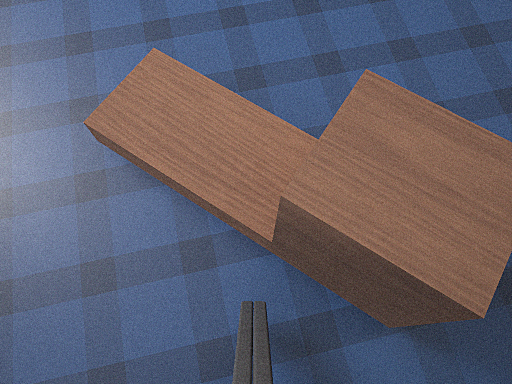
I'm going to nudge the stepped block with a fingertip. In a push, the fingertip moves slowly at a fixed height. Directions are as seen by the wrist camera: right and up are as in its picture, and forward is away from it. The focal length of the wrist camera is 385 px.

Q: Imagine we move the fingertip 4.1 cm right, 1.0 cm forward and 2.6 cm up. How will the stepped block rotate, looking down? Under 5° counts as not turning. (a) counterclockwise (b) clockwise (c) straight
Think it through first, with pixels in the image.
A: The push goes from (253, 309) to (347, 243).
In the image, it goes mostly right.
The center of mass is at (319, 190). Projected to the push's height, it's at (312, 206).
The push's line passes below the center of mass.
Pushing right, below the center of mass, turns it counterclockwise.
Answer: a
